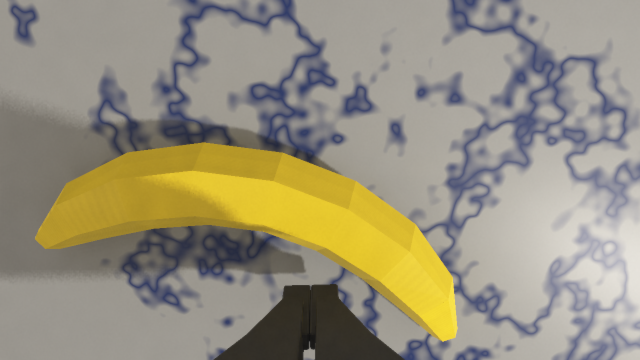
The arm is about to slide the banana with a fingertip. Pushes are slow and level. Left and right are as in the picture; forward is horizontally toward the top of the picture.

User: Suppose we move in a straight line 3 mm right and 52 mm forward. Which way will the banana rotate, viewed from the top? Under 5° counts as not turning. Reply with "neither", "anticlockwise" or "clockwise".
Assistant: anticlockwise

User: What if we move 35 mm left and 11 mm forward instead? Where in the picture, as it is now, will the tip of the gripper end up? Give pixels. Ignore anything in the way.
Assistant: (217, 265)
